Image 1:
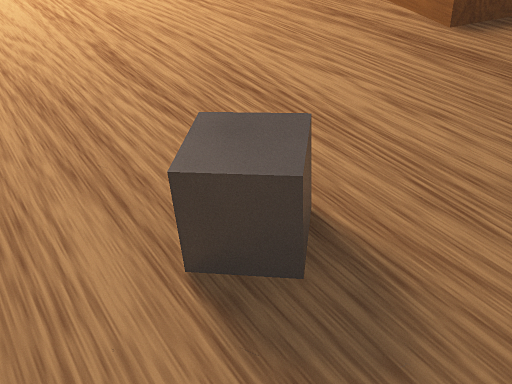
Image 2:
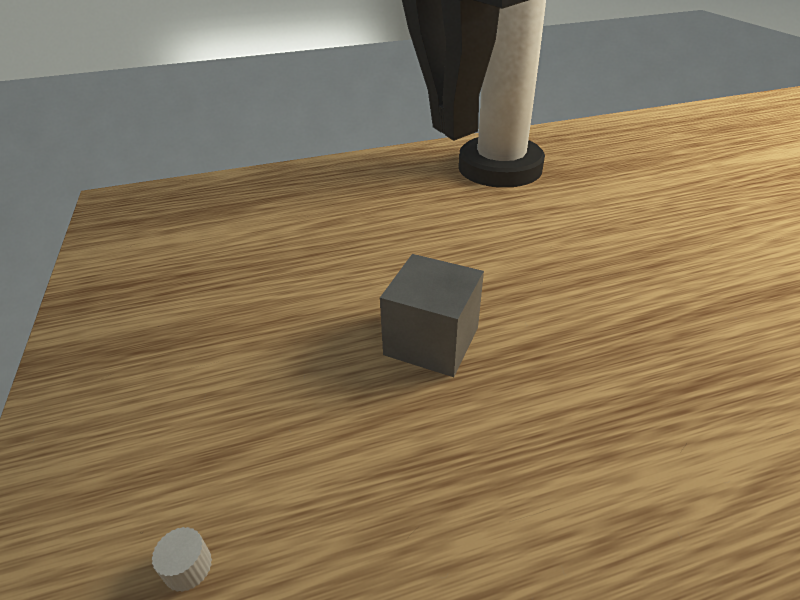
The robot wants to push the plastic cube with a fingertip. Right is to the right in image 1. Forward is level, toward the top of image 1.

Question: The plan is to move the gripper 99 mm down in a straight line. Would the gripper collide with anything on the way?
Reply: Yes.
